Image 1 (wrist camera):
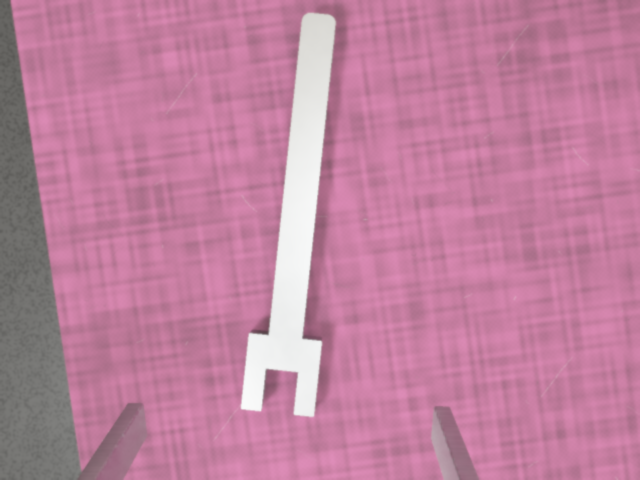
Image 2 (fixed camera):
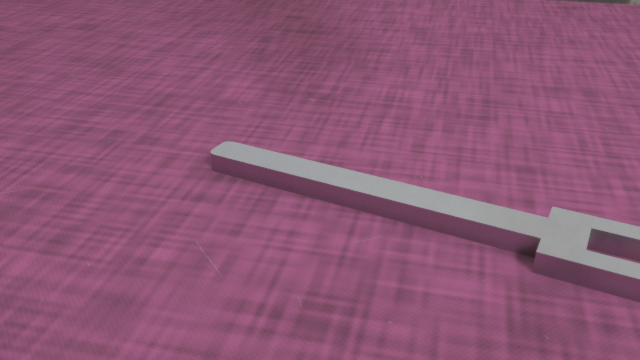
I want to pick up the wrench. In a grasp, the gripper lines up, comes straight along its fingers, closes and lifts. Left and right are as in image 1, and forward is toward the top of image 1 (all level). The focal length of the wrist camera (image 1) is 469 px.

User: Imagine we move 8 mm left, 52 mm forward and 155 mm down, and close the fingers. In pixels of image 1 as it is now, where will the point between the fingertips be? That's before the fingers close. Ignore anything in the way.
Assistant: (296, 230)

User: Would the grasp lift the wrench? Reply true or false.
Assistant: true
